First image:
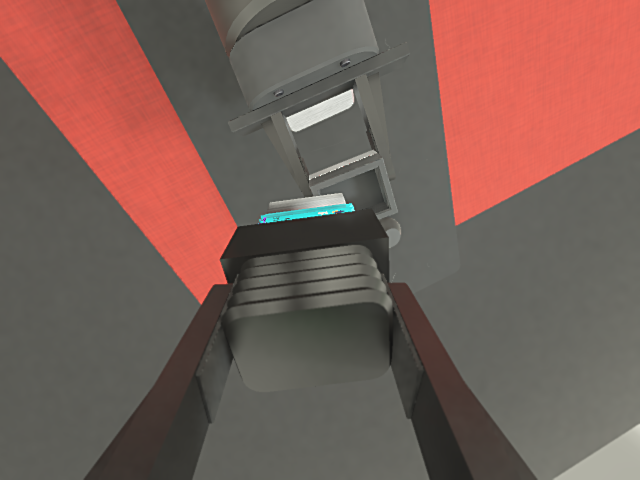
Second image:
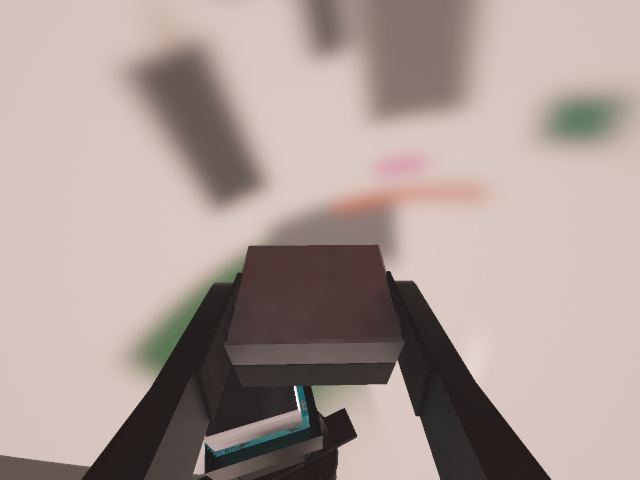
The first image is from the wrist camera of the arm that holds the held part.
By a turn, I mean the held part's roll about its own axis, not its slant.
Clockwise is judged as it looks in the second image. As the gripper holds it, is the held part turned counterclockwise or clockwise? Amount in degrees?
8° clockwise
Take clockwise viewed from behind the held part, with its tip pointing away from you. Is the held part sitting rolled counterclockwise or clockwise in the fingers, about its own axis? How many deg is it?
8° counterclockwise
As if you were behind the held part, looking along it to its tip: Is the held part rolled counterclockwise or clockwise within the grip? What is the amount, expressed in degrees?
8° counterclockwise
